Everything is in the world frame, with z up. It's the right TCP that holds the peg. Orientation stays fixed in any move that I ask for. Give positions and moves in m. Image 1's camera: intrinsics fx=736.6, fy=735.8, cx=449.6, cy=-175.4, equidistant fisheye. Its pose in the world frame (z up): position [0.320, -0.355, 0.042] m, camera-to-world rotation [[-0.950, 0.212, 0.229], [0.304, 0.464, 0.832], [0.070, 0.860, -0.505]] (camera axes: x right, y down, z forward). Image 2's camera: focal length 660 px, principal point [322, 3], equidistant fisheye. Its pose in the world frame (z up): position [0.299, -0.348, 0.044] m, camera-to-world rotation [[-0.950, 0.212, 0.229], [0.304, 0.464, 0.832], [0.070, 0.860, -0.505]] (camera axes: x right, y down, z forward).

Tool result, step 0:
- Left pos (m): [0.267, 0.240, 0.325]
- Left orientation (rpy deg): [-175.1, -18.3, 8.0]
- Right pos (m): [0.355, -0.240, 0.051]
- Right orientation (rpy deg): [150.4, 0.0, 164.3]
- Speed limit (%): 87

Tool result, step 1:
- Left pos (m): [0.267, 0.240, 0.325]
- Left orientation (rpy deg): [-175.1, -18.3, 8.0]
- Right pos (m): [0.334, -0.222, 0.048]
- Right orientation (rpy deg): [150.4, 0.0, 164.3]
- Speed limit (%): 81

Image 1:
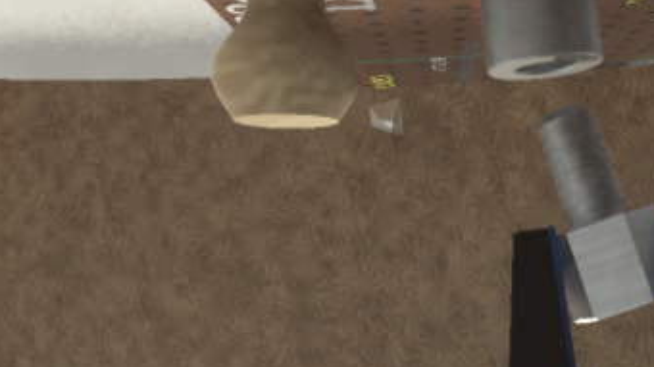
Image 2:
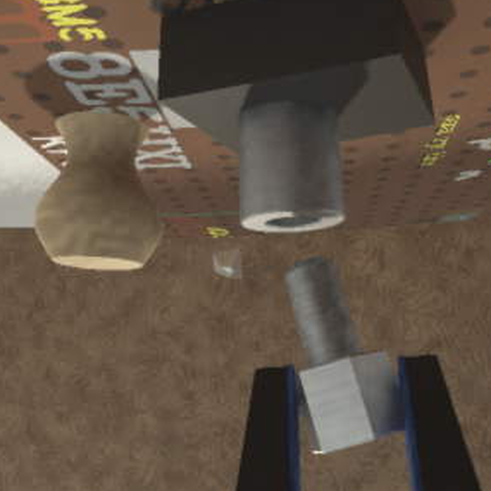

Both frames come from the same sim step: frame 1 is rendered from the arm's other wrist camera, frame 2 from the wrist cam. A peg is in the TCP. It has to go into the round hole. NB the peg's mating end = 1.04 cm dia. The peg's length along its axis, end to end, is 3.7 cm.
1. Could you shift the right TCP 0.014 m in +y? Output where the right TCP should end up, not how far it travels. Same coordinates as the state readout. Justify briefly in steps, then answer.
Now at [0.334, -0.222, 0.048]
Move by [0.000, 0.014, 0.000]
x: 0.334 + 0.000 = 0.334
y: -0.222 + 0.014 = -0.208
z: 0.048 + 0.000 = 0.048
=> [0.334, -0.208, 0.048]
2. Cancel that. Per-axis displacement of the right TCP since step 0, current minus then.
[-0.021, 0.018, -0.003]
